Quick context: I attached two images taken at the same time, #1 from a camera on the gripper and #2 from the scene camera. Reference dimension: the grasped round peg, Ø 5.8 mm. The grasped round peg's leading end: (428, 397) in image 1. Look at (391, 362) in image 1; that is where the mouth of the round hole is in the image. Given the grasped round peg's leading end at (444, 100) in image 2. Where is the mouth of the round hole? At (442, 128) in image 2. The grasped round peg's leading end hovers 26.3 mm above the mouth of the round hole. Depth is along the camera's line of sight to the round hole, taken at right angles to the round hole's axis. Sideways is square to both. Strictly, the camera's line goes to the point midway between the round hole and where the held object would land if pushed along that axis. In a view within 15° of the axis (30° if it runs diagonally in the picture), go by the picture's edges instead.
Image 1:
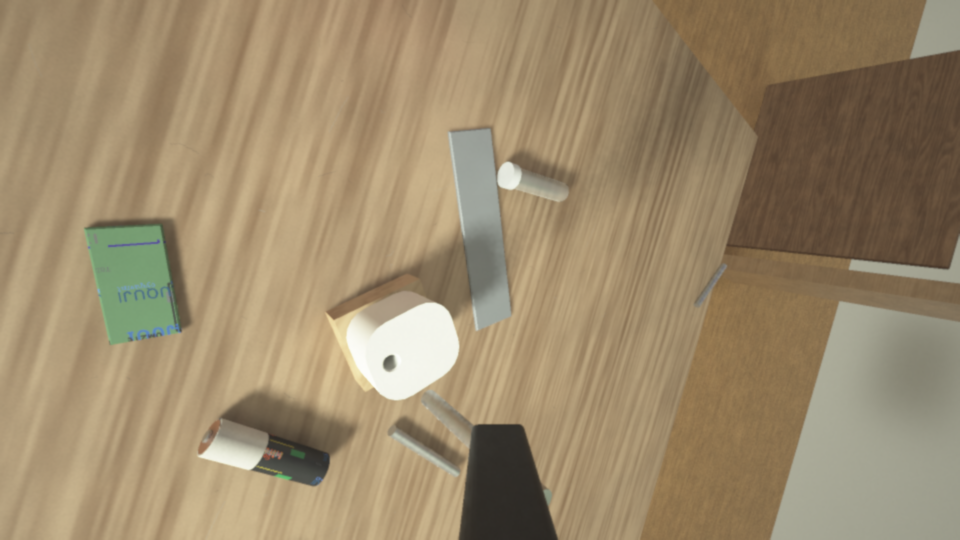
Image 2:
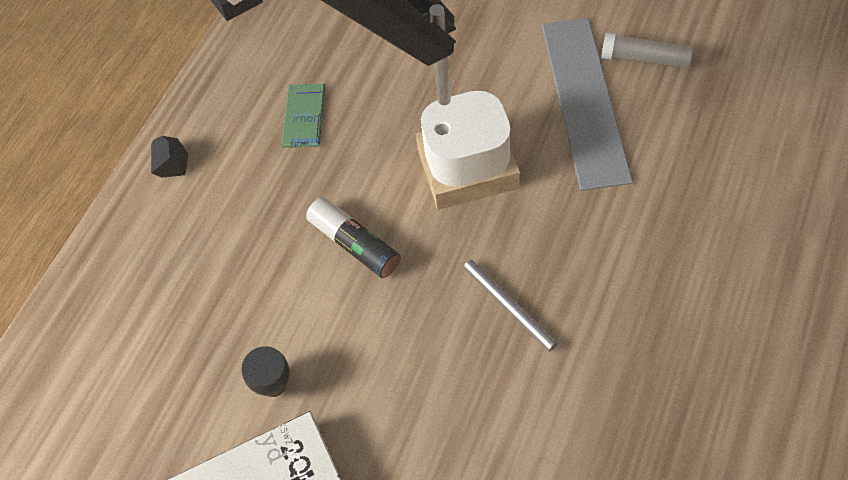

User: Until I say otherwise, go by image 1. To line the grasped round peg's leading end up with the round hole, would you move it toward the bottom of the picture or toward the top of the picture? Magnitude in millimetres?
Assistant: 0 mm
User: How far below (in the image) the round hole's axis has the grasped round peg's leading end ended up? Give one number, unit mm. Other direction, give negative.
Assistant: 0
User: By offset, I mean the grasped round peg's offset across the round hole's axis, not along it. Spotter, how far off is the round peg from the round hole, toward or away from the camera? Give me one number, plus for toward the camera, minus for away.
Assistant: -5 mm
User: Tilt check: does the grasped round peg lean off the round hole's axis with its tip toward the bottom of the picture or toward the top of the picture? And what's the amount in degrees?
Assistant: 0°
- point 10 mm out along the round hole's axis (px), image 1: (402, 372)
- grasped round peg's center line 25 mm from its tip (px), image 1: (467, 433)
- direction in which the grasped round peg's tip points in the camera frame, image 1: [-0.58, -0.16, 0.80]
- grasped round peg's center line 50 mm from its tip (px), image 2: (437, 22)
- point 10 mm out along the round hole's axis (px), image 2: (441, 115)
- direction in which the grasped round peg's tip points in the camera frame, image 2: [0.07, 0.50, 0.87]
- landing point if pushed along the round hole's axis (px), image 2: (447, 135)
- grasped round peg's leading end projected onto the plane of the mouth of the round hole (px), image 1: (397, 370)
